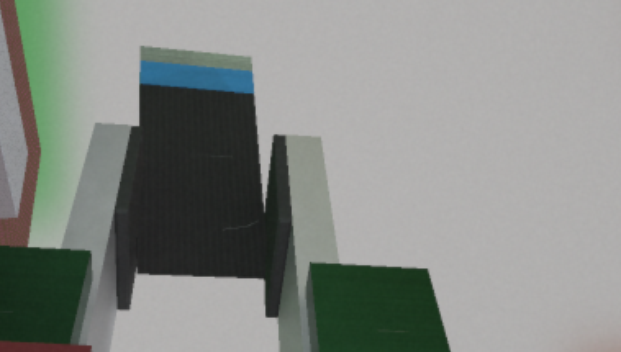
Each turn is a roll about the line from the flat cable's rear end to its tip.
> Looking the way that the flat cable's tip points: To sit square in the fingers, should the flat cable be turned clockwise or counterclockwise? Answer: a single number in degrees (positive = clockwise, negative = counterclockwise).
-8
